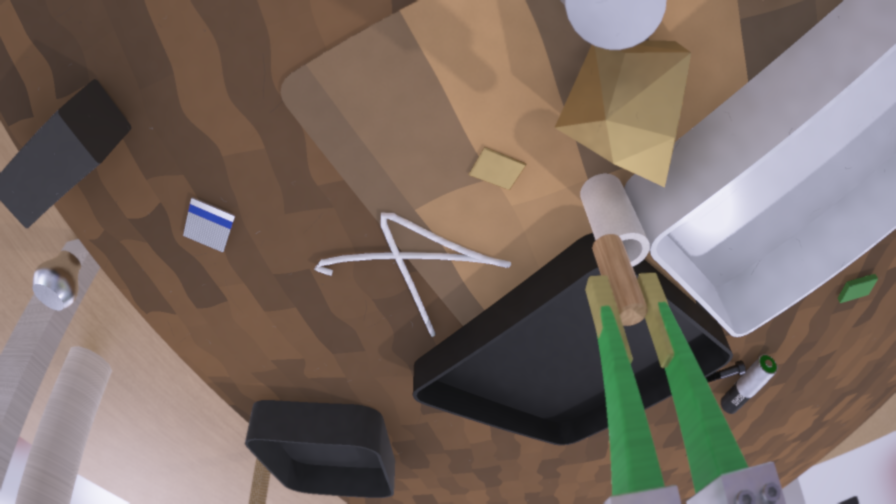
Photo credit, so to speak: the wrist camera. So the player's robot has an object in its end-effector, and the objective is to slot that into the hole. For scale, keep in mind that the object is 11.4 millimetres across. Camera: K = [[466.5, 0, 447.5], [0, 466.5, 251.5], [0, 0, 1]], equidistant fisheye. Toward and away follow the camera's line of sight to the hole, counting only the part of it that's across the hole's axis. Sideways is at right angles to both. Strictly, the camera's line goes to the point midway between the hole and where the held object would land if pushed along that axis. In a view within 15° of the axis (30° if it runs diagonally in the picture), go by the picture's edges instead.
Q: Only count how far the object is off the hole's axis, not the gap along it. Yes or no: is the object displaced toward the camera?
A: Yes
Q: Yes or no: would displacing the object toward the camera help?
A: No
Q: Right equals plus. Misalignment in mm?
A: -6.0 mm
